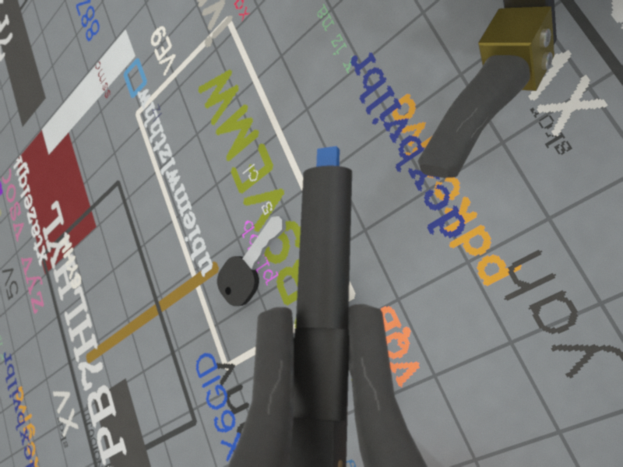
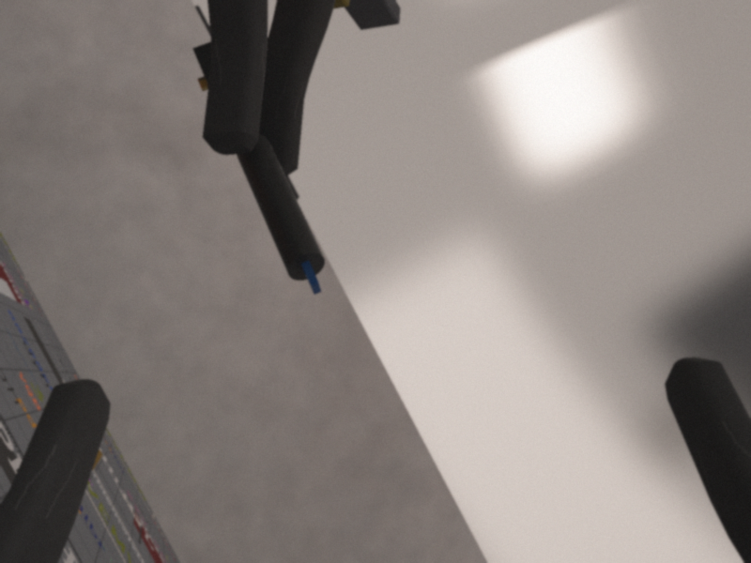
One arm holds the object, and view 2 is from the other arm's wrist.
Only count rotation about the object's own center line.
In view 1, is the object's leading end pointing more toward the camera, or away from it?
away

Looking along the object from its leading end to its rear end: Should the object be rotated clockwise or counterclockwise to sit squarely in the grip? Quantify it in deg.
23° counterclockwise
